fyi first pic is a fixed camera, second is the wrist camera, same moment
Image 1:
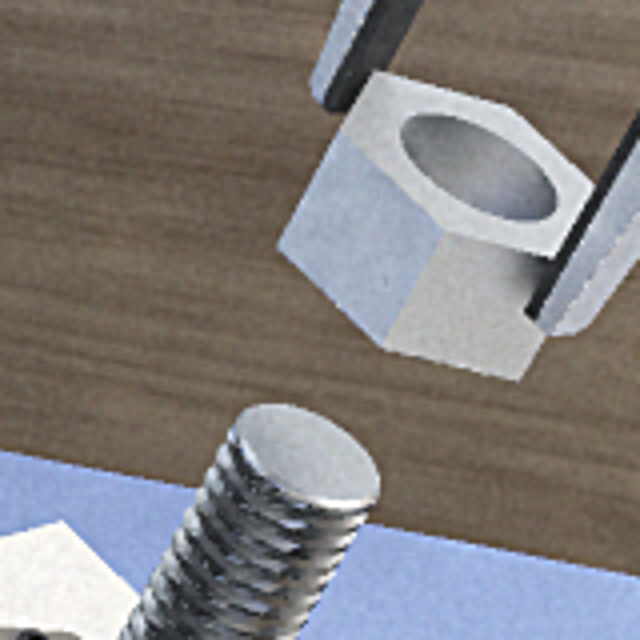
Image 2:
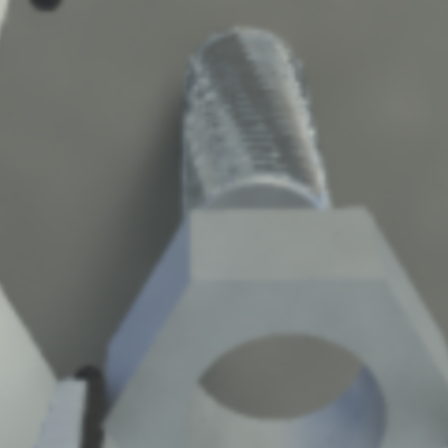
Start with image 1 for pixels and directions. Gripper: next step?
Move the gripped hex nut 1.0 mm left and 0.7 mm to the near side. Then push it straight on.
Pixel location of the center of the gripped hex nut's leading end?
[414, 283]
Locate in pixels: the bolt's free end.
[310, 452]
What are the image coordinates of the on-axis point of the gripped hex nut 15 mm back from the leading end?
[471, 181]
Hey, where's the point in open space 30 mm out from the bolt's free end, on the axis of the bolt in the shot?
[420, 254]
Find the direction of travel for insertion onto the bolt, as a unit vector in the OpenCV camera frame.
[-0.41, 0.72, 0.56]
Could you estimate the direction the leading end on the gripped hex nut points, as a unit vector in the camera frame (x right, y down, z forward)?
[-0.41, 0.72, 0.56]
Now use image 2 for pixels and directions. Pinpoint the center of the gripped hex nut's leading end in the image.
[277, 341]
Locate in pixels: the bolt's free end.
[261, 249]
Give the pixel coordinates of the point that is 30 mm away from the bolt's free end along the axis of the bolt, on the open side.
[273, 368]
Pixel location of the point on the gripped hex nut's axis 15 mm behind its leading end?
[285, 412]
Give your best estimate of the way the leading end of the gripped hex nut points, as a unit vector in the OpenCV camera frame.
[-0.03, -0.45, 0.89]
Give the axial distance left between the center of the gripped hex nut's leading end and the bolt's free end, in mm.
26.0 mm
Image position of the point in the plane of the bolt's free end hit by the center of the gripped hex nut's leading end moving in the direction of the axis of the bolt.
[265, 241]
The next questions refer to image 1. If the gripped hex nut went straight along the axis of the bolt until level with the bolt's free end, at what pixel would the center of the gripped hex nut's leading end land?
[319, 453]
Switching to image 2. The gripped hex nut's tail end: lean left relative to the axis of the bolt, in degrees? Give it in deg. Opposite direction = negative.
0
